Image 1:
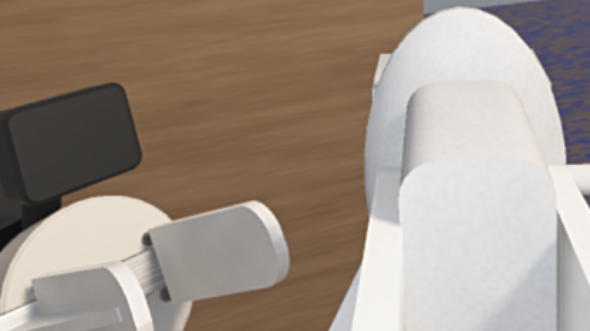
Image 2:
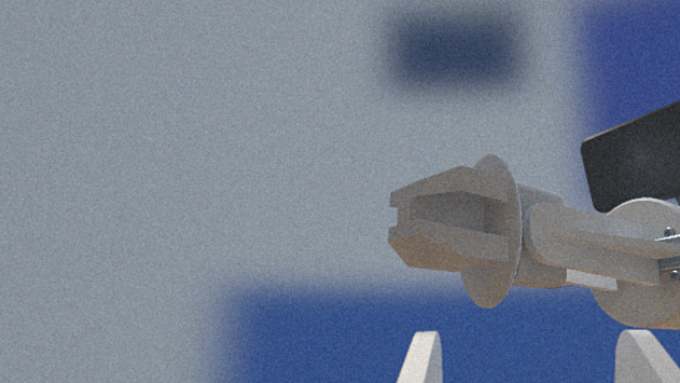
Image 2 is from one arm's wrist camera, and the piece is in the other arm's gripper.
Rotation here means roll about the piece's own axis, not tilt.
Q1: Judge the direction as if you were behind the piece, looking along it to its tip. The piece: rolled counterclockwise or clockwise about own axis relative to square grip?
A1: Counterclockwise
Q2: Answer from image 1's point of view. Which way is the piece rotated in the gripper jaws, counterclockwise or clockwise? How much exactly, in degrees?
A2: 2° counterclockwise
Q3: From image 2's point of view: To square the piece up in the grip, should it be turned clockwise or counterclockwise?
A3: Counterclockwise
